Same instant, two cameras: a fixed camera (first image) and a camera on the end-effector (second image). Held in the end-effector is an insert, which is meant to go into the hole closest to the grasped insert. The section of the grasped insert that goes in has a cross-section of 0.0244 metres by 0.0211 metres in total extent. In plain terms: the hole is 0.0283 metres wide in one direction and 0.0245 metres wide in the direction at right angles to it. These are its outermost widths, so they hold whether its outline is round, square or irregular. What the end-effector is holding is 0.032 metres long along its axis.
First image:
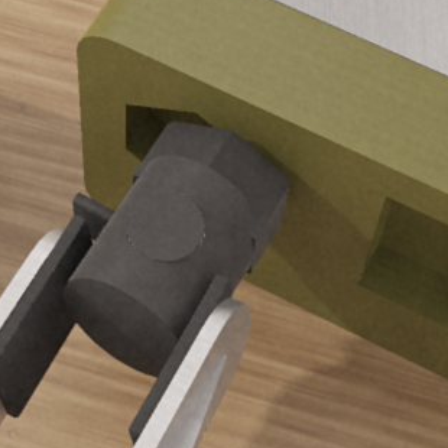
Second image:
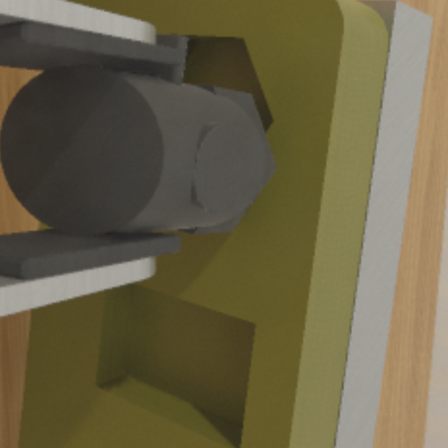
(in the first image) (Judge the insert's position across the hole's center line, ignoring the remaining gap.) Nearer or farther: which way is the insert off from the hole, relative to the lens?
Nearer
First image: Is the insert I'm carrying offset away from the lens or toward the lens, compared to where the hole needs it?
It's offset toward the lens.
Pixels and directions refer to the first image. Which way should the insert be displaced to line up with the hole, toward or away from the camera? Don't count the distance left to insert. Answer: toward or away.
away
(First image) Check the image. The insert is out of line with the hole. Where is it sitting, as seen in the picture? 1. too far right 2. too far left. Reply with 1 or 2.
1
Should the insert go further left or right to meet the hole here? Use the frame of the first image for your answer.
left
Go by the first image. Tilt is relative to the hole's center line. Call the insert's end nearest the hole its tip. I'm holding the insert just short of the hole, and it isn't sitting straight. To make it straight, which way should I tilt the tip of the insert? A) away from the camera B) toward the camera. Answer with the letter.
A
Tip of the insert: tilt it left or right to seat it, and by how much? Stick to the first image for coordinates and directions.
Left by 2°
